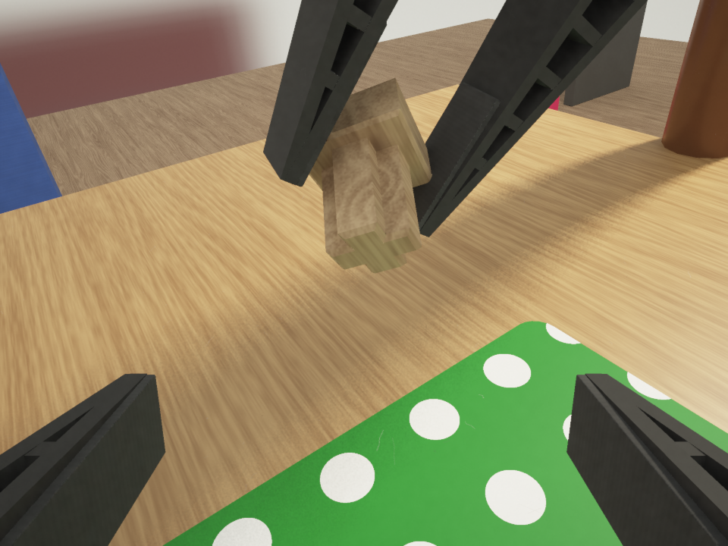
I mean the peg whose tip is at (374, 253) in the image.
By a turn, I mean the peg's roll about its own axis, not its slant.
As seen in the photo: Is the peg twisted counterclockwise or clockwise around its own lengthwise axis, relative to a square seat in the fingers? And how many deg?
29° clockwise
